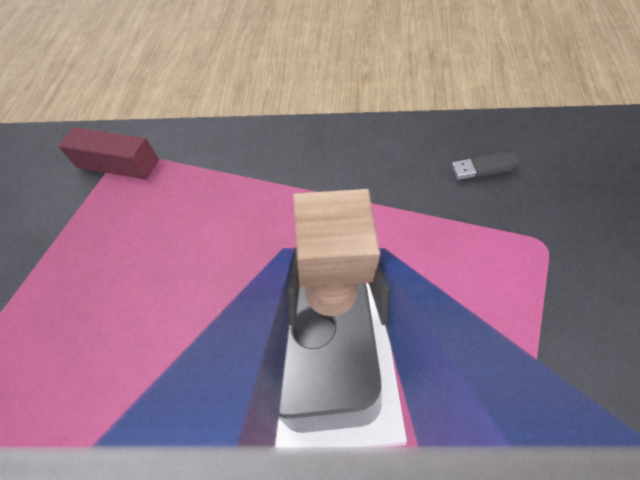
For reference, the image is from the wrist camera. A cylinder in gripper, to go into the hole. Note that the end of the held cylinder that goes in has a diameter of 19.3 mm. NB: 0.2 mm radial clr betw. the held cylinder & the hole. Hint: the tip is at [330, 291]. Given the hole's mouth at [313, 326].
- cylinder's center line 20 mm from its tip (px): [332, 266]
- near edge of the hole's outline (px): [319, 346]
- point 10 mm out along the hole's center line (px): [310, 318]
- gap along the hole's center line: 39.7 mm
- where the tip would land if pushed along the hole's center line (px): [339, 330]
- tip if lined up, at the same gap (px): [299, 288]

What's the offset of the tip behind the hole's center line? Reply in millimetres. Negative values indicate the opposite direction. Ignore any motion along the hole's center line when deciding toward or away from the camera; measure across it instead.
-5.3

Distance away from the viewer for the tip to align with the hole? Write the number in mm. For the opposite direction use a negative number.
5.3

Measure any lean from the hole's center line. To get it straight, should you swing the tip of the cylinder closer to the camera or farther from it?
closer

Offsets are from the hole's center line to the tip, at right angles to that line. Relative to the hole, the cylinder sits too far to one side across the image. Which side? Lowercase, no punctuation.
right

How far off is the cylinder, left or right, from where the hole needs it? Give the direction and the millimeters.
10.9 mm right

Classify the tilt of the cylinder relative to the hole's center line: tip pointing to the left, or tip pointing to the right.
left

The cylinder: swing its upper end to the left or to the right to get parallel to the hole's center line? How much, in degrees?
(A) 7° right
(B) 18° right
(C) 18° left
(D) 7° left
D
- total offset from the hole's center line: 12.1 mm
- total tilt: 7°
